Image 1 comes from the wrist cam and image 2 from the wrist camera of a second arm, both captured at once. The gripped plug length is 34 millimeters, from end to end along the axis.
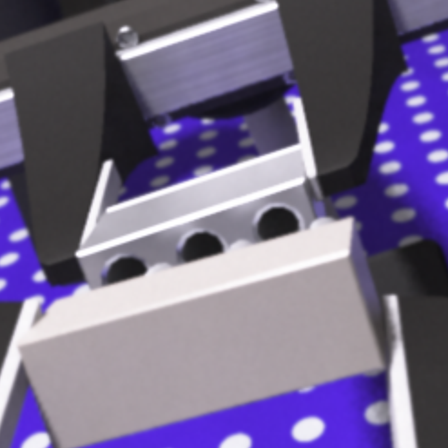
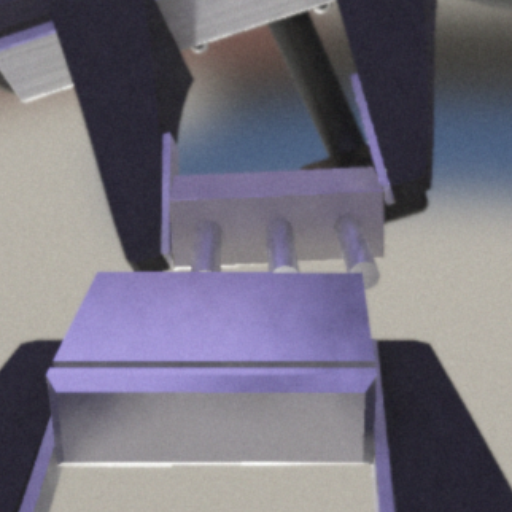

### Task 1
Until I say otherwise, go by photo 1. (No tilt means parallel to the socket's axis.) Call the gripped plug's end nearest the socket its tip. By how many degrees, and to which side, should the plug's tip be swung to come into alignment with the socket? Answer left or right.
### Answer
5.3 degrees, left

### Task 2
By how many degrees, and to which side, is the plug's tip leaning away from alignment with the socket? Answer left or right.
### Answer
5.3 degrees, right

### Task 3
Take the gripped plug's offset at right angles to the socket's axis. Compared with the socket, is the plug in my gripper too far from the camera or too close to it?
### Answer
It's too close to the camera.

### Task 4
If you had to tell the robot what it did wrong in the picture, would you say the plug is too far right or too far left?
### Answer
I'd say it's too far right.

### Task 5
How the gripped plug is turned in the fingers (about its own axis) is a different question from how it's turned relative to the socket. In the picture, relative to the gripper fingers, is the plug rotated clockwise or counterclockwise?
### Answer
It's rotated counterclockwise.

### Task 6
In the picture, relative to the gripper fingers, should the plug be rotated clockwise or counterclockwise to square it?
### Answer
It should be rotated clockwise.

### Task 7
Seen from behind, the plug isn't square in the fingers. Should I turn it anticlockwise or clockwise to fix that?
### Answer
clockwise
